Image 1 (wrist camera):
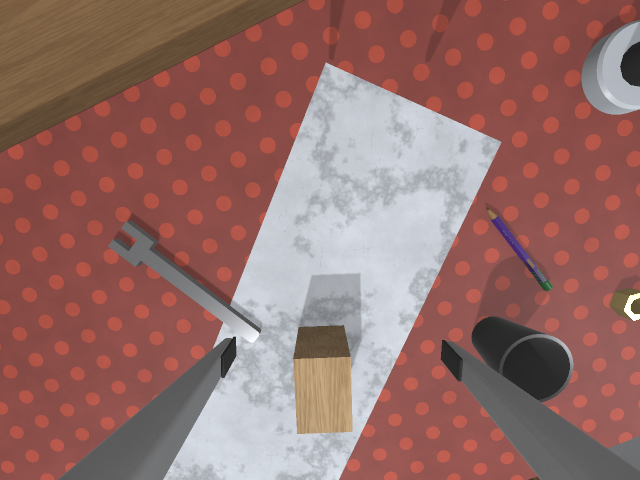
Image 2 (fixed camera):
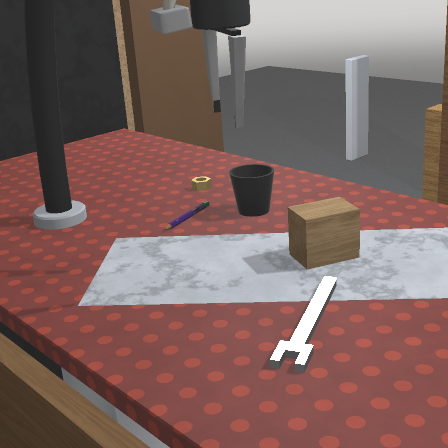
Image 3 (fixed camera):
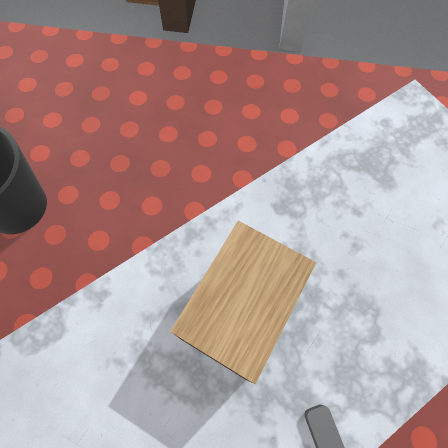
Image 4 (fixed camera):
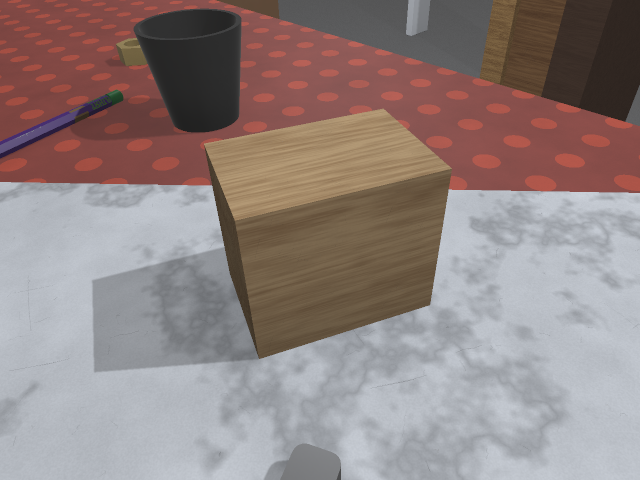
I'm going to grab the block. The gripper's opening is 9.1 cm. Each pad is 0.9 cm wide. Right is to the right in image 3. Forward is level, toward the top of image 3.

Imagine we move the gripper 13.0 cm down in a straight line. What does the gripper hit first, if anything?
Nothing
